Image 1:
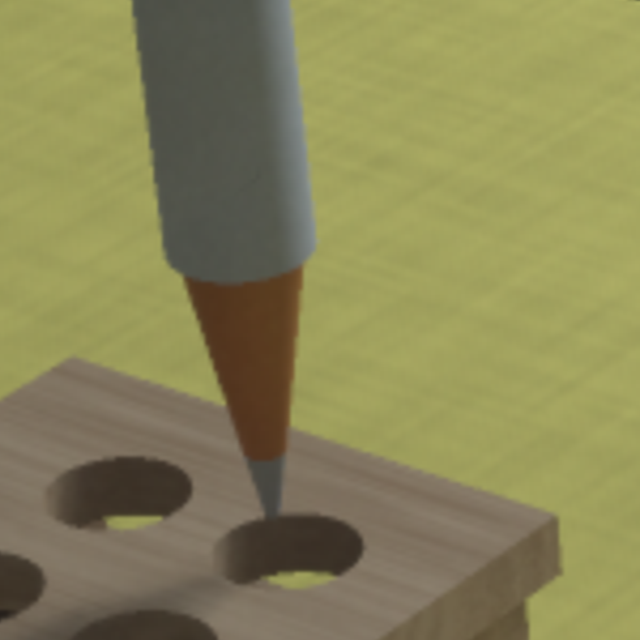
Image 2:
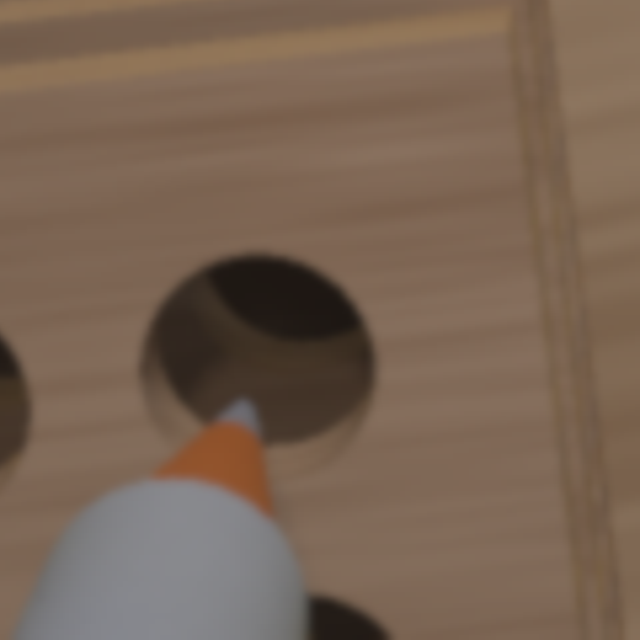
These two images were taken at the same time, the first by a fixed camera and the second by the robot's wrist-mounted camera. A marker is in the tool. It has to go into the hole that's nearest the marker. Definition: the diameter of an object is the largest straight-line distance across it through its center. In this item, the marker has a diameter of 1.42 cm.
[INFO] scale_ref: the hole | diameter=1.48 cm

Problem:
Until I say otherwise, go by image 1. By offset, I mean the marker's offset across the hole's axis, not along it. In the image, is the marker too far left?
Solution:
Yes
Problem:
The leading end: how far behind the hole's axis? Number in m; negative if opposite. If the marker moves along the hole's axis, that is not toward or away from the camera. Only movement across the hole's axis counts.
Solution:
-0.0004
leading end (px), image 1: (272,515)
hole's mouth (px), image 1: (287,551)
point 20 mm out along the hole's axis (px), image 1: (265,366)
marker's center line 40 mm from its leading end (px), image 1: (226,132)
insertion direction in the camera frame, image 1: [0.03, 0.79, 0.61]
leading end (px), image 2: (243,412)
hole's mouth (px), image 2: (258,370)
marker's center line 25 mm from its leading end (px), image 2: (181,585)
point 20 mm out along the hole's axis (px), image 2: (212,496)
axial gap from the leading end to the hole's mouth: 0.0043 m
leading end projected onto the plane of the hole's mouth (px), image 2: (252,386)
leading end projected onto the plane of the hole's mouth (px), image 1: (277,554)
